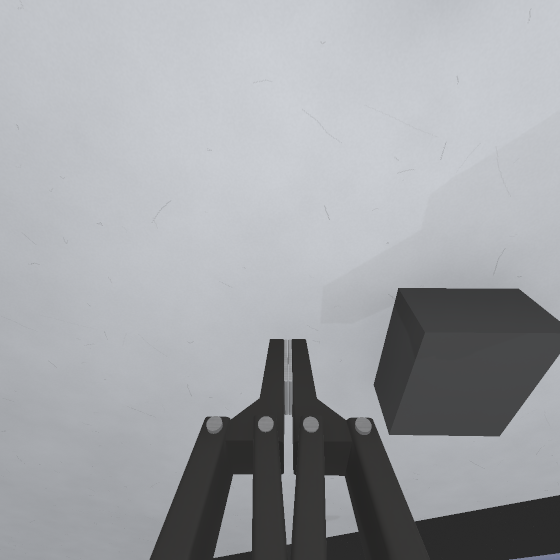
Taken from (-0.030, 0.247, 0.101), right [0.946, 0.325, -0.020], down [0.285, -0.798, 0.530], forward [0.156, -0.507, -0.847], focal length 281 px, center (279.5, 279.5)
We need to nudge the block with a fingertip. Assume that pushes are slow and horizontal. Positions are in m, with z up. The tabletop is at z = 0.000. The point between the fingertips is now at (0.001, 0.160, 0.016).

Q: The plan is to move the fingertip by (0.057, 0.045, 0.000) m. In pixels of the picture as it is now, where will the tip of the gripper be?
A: (467, 315)

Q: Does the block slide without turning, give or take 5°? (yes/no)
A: no
